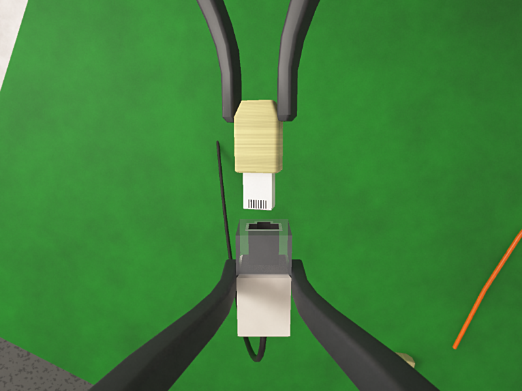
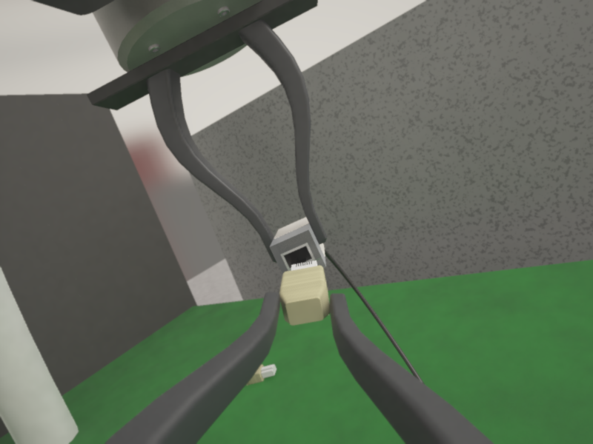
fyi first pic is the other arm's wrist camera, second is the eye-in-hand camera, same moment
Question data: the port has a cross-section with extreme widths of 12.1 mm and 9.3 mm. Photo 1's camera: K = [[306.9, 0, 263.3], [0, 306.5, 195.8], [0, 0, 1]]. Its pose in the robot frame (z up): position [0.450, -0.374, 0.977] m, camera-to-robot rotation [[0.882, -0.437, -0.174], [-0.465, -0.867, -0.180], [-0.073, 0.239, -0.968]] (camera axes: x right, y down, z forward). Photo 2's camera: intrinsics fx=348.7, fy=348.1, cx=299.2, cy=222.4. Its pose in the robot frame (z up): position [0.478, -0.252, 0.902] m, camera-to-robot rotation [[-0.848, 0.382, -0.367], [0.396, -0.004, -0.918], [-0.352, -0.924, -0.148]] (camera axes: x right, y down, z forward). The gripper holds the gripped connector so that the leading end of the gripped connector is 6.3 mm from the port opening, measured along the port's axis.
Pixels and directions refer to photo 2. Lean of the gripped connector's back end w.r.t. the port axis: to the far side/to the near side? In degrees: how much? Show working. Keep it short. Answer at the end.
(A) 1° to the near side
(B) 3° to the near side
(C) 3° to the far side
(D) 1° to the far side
If it were straight, the gripped connector would be seen about 18° from end-on
It's seen about 21° from end-on
Its back end leans 21 - 18 = 3° to the far side, so its tip points to the near side
So: C
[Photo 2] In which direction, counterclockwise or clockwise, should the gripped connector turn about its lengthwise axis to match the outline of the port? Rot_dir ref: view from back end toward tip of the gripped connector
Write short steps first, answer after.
Across its tip, its midline runs from (293, 271) to (317, 266)
Matched to the port, that would run from (294, 273) to (316, 264)
So it's rolled about 13° clockwise
So: Counterclockwise
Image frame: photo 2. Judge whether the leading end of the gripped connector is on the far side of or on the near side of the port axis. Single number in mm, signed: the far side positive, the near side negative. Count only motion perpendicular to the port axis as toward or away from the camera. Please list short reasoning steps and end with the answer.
Photo 2: tip at (305, 269), port at (297, 257)
Photo 1: tip at (259, 207), port at (263, 226)
Let g be the gap along the axis, d the offset away from photo 2's camera, and s the offset to the right in photo 2
s ≈ 4.3 mm
In photo 2 it looks 4.9 mm out along the axis: 0.28 g + 0.96 d - 0.04 s = 4.9
In photo 1 it looks 7.6 mm out along the axis: 0.94 g + 0.28 d + 0.17 s = 7.6
Solving: g = 6.3 mm, d = 3.5 mm
So: 3.5
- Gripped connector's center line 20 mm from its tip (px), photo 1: (259, 158)
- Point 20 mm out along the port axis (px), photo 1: (263, 177)
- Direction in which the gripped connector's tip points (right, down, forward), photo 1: [0.00, 0.98, 0.18]
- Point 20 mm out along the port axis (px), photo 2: (295, 270)
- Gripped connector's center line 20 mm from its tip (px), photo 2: (305, 286)
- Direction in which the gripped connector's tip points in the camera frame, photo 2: [0.02, -0.23, 0.97]
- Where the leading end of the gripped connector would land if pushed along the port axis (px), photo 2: (305, 265)
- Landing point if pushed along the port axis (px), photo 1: (259, 222)
